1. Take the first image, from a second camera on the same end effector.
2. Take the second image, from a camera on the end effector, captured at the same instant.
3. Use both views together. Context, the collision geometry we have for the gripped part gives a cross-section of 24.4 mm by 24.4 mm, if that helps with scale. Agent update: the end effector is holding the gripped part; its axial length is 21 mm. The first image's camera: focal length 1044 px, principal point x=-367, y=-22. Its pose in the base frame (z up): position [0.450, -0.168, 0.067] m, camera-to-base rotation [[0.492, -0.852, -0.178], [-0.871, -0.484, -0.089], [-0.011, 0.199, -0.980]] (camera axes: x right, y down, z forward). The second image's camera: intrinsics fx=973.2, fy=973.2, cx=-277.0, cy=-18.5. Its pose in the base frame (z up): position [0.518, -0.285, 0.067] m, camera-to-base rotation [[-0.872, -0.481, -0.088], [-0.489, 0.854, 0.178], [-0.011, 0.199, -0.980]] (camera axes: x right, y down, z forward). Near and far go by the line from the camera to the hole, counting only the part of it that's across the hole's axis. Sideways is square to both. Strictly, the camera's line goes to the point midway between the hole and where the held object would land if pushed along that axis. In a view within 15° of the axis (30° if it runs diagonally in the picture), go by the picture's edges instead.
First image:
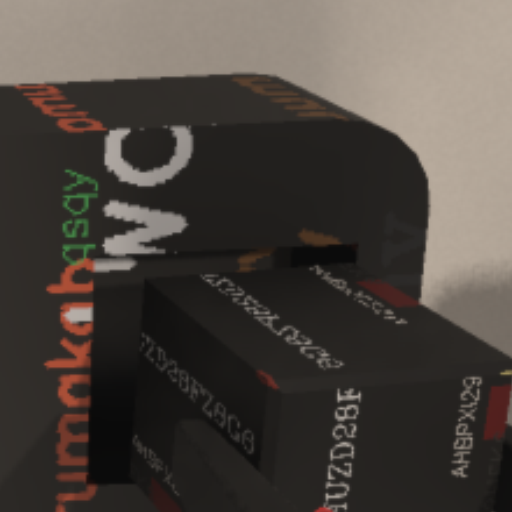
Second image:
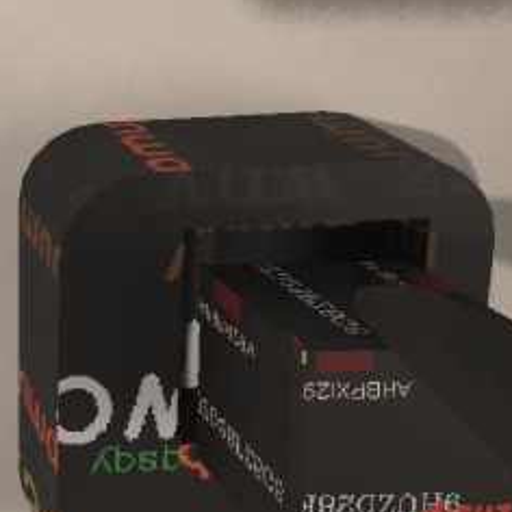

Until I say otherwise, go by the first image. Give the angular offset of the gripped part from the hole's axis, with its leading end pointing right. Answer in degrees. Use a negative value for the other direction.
-5

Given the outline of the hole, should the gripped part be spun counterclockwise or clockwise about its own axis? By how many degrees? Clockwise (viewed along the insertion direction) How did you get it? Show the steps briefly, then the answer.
Across its leading end, its midline runs from x=226, y=455 to x=243, y=274
Matched to the hole, that would run from x=229, y=455 to x=241, y=274
So it's rolled about 2° clockwise
=> counterclockwise, 2°

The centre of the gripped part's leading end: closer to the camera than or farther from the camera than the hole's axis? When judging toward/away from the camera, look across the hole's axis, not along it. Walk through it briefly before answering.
The first image: leading end at x=235, y=366, hole at x=218, y=367
The second image: leading end at x=296, y=357, hole at x=299, y=334
Let g be the gap along the axis, d the offset away from the first image's camera, and s the offset to the right in the first image
s ≈ 1.4 mm
In the first image it looks 0.9 mm out along the axis: 0.65 g + 0.76 d - 0.01 s = 0.9
In the second image it looks 2.3 mm across the axis (down is positive): -1.0 d - 0.03 s = 2.3
Solving: g = 4.1 mm, d = -2.3 mm
=> closer
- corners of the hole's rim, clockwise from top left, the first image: x=94, y=255, x=358, y=243, x=337, y=475, x=86, y=485
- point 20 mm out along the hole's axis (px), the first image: x=327, y=481
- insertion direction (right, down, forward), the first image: [0.01, -0.20, 0.98]
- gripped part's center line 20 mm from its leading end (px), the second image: x=408, y=450
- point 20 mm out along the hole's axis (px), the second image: x=407, y=438
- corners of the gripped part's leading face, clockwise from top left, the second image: x=203, y=268, x=393, y=264, x=387, y=443, x=200, y=447
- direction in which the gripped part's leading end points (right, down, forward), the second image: [0.02, -0.09, 1.00]
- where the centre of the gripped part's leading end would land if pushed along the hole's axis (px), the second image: x=277, y=338
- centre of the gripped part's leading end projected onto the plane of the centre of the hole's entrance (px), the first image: x=215, y=347
